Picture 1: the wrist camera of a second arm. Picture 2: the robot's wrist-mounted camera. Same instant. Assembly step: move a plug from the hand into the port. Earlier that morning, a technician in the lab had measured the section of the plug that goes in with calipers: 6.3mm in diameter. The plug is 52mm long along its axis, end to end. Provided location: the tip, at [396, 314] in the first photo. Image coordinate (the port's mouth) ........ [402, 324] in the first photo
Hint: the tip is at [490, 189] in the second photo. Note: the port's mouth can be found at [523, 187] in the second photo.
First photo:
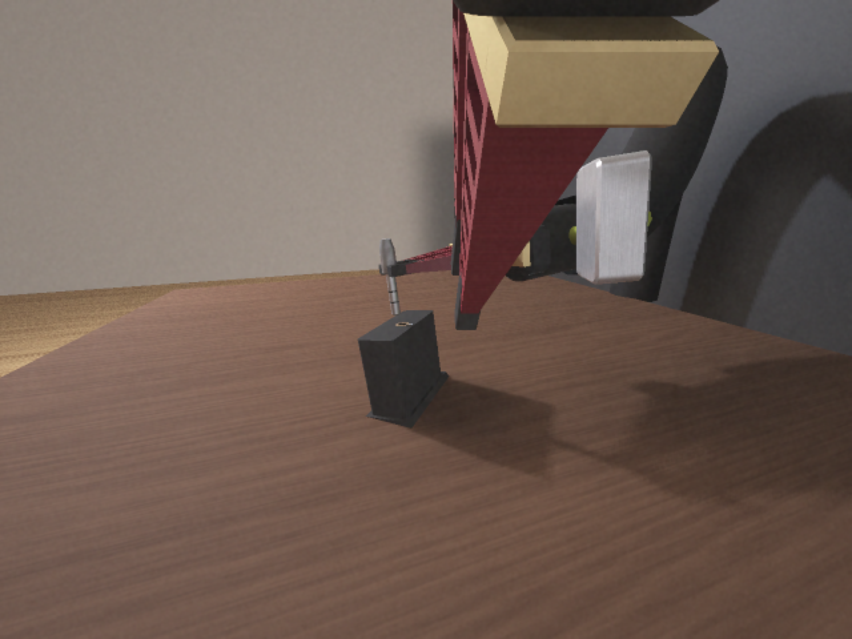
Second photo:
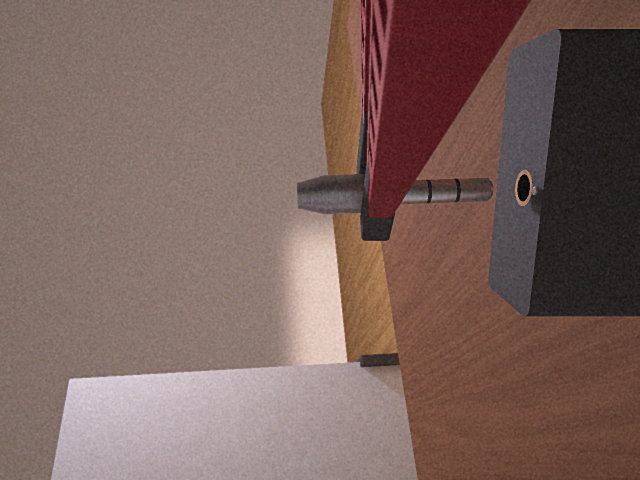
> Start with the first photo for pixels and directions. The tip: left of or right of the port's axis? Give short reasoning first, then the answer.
Tip at [396, 314], port at [402, 324]
Gap along the axis ≈ 7.5 mm
Pushed straight in, it lands at [397, 324]
Its miss has a component of 4.4 px left
Scale that way ≈ 1.42 px/mm
Offset = 4.4 / 1.42 = 3.1 mm
Answer: Left
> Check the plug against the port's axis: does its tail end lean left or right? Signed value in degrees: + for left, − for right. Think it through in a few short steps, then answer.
Tip at [396, 314]
50 mm back along its center line: [385, 241]
If it were straight, that would be at [384, 241]
The difference has a component of 0.9 px right
At about 1.53 px/mm, that's 0.9 / 1.53 = 0.6 mm
Its tail end leans asin(0.6 / 50) = 1° that way, so its tip points left
Answer: -1
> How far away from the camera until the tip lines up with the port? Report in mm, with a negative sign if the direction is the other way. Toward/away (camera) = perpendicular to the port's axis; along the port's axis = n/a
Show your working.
The first photo: tip at [396, 314], port at [402, 324]
The second photo: tip at [490, 189], port at [523, 187]
Let g be the gap along the axis, d the offset away from the first photo's camera, and s the offset to the right in the first photo
s ≈ -3.1 mm
In the first photo it looks 7.4 mm out along the axis: 0.96 g + 0.27 d = 7.4
In the second photo it looks 0.4 mm across the axis (down is positive): -0.91 d - 0.41 s = 0.4
Solving: g = 7.4 mm, d = 1.0 mm
Answer: -1.0
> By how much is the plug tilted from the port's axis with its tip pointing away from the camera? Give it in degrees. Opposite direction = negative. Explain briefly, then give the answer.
If it were straight, the plug would be seen about 76° from end-on
It's seen about 74° from end-on
Its tail end leans 76 - 74 = 2° towards the camera, so its tip points away from the camera
Answer: 2
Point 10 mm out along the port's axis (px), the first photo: [400, 310]
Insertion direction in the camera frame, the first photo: [0.13, 0.95, 0.28]
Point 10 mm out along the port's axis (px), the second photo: [485, 187]
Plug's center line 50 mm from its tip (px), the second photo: [303, 195]
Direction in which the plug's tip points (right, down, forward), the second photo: [1.00, -0.04, 0.02]
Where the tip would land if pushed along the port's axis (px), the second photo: [517, 189]
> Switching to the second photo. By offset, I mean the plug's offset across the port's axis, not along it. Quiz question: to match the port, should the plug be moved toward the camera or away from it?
Toward it
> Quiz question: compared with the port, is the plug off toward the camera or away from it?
Away from it
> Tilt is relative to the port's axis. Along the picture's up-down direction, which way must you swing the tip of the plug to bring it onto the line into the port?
Downward
